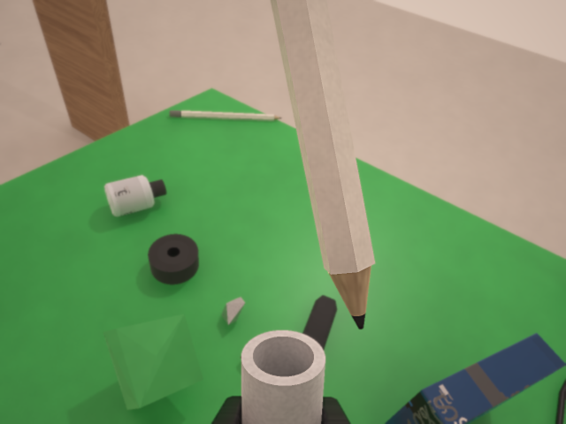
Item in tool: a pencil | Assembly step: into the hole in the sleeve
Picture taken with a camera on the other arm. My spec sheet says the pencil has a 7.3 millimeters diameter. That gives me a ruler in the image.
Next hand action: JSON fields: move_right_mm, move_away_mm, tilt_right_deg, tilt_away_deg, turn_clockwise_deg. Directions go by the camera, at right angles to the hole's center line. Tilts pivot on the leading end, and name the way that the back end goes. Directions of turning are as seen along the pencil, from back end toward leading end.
{"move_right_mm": -11.8, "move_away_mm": 7.1, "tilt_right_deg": 14, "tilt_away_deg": -9, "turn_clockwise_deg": 0}
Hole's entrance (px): (283, 354)
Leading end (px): (361, 328)
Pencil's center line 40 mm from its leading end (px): (305, 40)
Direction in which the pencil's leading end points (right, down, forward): [0.20, 0.97, 0.11]
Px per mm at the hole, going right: 5.8
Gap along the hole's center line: 11 mm
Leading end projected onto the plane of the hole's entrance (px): (354, 393)
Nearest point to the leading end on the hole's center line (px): (285, 296)
